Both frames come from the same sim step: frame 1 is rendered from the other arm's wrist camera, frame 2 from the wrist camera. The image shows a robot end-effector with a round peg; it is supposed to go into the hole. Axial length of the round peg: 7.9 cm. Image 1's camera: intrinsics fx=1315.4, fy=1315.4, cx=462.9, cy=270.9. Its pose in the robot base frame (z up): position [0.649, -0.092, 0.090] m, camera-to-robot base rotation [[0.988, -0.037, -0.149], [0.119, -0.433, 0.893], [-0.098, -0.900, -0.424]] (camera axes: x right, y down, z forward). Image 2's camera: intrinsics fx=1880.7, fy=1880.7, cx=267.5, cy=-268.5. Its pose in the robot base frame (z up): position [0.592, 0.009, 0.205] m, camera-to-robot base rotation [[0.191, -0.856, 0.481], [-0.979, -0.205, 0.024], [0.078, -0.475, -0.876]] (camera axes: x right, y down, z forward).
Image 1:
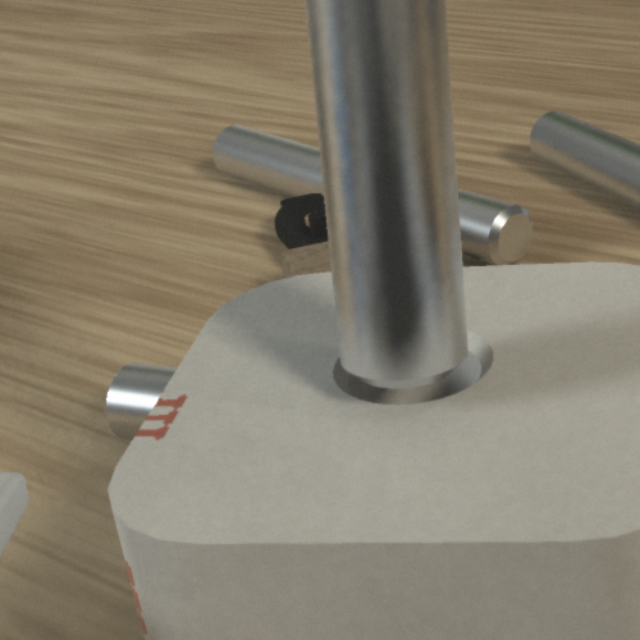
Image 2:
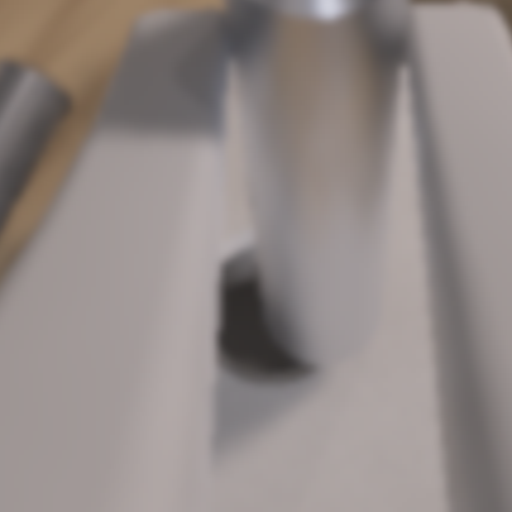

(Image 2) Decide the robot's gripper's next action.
Tilt the round peg's top 6° to the right and 2° toward the bottom of the picture, pivoting on its leading end. Shift the round peg 4.4 mm to the left and 0.6 mm toward the top of the picture. Then push it straight in.
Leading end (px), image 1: (405, 368)
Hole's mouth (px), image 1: (413, 362)
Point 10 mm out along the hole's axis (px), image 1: (399, 254)
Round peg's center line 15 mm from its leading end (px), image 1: (390, 188)
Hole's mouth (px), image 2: (270, 304)
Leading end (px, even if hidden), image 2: (322, 307)
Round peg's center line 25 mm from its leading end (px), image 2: (321, 223)
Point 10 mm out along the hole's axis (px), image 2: (279, 279)
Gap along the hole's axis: 2.0 mm
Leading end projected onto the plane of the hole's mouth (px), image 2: (320, 312)
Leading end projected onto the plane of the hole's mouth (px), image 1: (408, 389)
